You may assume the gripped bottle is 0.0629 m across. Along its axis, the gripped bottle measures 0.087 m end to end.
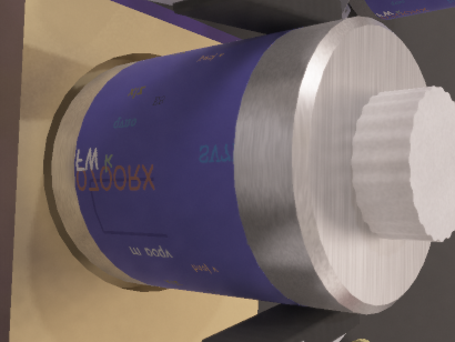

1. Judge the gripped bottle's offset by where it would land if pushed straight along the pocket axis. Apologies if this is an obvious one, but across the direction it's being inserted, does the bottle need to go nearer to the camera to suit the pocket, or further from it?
further
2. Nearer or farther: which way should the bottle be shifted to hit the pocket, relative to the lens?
Farther
